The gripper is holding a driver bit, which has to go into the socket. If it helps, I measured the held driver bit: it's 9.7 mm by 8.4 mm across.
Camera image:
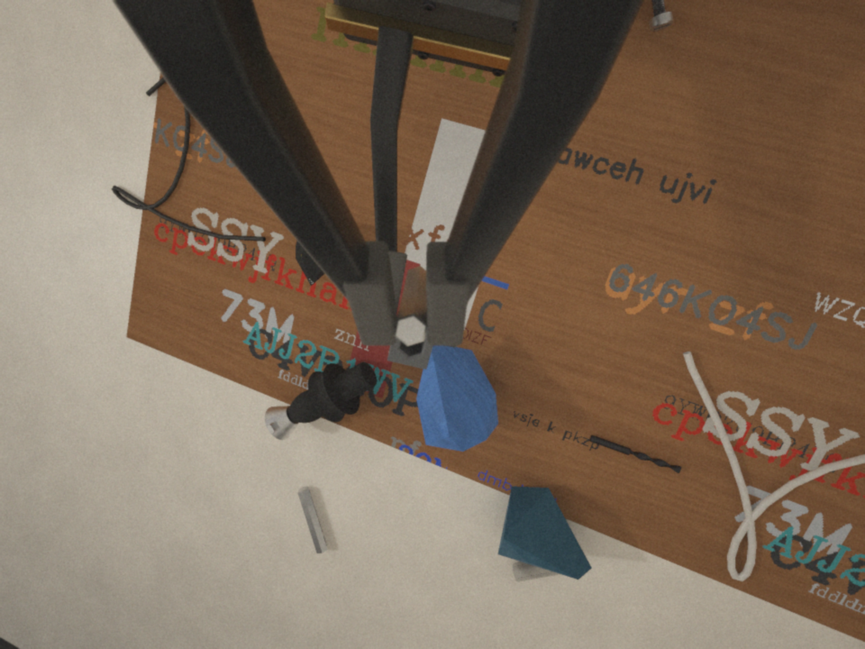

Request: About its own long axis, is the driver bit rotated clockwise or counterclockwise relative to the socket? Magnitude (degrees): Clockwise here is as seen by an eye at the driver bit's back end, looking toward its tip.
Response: Counterclockwise, 3 degrees
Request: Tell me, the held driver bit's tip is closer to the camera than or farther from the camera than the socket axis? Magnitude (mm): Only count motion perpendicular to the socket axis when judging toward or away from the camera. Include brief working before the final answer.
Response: Tip at (418, 278), socket at (411, 345)
Gap along the axis ≈ 1.3 mm
Pushed straight in, it lands at (418, 277)
Its miss has a component of 68.6 px closer to the camera
Scale that way ≈ 2.51 px/mm
Offset = 68.6 / 2.51 = 27.3 mm
So: Closer, 27.3 mm
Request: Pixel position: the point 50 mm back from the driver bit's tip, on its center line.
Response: (411, 327)
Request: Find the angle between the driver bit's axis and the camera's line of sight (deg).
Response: 16 degrees
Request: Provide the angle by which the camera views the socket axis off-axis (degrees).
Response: 23 degrees
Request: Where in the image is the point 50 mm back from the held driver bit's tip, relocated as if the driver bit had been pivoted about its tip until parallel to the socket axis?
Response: (412, 327)
